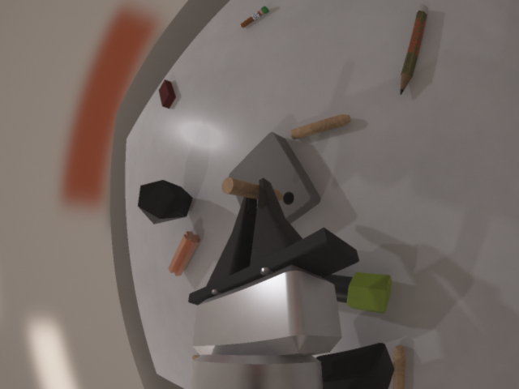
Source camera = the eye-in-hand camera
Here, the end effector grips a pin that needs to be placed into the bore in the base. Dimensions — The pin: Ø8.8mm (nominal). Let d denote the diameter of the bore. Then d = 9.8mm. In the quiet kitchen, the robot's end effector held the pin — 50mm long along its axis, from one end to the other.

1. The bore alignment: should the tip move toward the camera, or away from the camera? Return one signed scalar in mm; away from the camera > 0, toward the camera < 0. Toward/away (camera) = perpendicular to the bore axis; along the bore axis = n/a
0
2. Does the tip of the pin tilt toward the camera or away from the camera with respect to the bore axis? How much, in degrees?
2.0 degrees away
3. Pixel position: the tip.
(279, 196)
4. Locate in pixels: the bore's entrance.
(288, 198)
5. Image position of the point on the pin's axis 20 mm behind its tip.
(262, 192)
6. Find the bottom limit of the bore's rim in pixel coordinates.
(287, 204)
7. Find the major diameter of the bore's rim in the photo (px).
13
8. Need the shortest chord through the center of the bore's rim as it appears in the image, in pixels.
11
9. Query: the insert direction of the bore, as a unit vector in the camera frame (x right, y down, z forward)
[0.65, 0.11, 0.75]
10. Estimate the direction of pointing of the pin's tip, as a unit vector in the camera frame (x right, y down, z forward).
[0.62, 0.14, 0.77]
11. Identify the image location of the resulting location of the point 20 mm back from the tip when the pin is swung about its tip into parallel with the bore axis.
(261, 193)
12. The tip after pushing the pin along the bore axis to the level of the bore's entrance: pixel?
(288, 198)
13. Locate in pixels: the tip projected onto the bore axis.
(279, 196)
